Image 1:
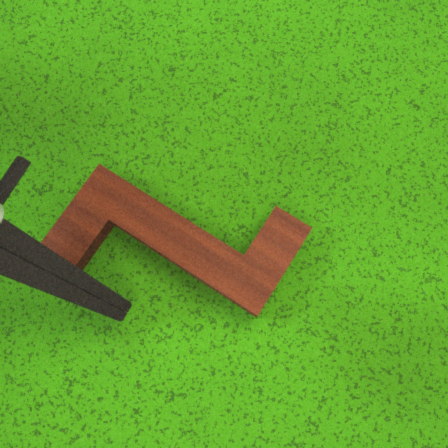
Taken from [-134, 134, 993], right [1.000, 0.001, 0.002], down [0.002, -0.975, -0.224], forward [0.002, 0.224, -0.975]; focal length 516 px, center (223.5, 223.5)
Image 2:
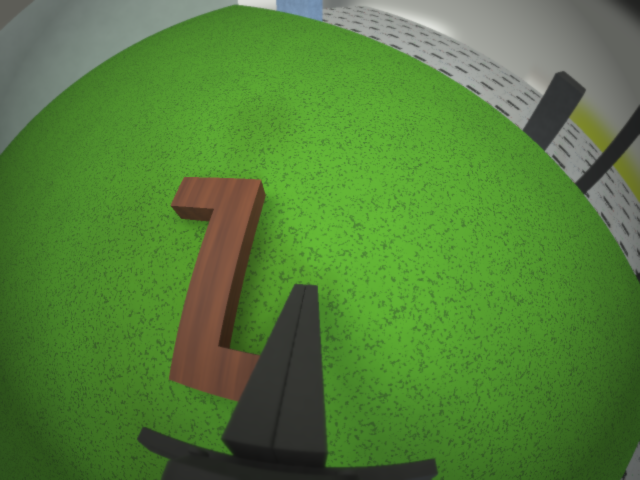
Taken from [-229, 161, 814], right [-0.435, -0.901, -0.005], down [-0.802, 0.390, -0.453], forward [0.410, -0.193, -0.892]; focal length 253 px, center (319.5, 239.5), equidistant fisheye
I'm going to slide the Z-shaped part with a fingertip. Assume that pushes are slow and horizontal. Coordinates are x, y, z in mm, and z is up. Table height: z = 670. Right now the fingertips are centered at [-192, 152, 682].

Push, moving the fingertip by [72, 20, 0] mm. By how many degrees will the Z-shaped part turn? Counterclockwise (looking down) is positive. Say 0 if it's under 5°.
14
